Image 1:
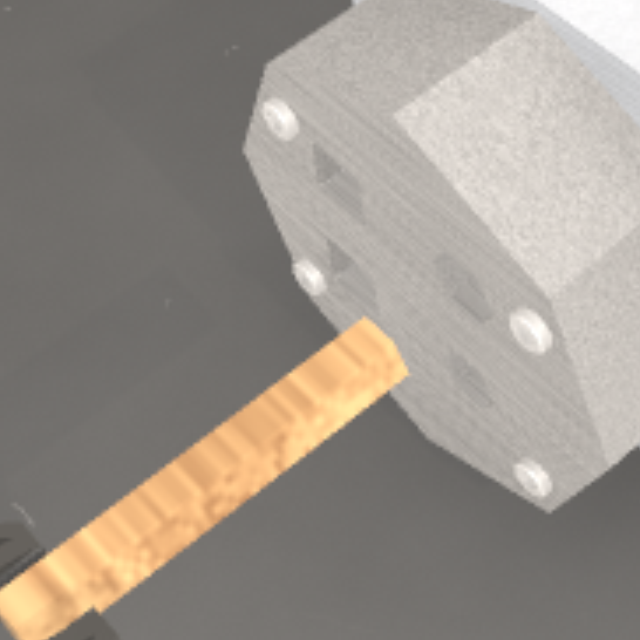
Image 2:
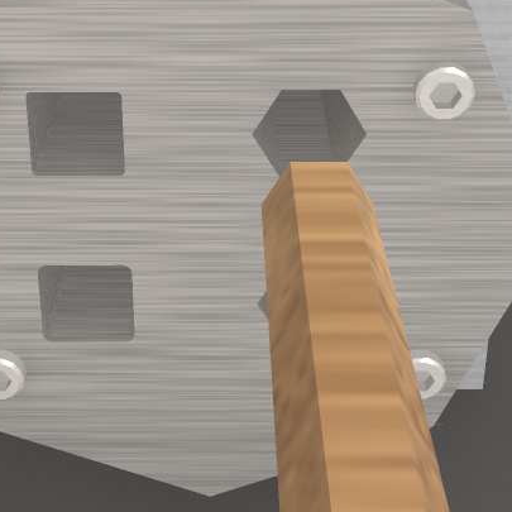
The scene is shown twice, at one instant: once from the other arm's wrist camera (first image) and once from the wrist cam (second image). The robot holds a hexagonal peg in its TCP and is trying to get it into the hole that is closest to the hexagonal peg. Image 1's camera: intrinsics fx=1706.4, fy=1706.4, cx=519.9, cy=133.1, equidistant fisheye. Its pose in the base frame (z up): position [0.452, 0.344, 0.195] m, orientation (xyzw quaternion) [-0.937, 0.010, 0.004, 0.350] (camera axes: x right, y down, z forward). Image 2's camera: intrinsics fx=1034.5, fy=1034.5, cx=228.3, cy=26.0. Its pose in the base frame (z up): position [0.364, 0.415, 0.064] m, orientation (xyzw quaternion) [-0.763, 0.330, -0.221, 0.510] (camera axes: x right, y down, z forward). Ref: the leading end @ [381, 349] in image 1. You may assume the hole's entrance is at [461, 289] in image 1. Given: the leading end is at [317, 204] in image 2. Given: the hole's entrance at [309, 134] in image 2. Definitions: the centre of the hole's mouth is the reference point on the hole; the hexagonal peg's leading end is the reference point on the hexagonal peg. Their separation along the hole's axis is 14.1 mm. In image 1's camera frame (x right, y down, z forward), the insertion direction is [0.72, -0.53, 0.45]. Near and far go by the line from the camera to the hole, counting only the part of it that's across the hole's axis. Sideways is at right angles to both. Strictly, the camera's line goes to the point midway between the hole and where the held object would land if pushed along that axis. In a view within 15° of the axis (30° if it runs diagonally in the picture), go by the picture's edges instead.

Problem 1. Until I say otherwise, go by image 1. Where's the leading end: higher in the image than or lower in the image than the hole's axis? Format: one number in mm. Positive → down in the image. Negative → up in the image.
0
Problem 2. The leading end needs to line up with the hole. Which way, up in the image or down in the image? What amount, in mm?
0 mm
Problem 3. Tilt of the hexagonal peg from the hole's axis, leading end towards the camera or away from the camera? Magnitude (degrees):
away, 1 degree
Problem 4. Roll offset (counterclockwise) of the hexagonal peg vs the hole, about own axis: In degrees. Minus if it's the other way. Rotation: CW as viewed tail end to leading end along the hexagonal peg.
0
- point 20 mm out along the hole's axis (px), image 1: [348, 376]
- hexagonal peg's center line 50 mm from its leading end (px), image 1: [77, 581]
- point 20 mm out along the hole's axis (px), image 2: [325, 238]
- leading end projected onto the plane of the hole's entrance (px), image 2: [306, 134]
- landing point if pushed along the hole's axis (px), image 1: [460, 287]
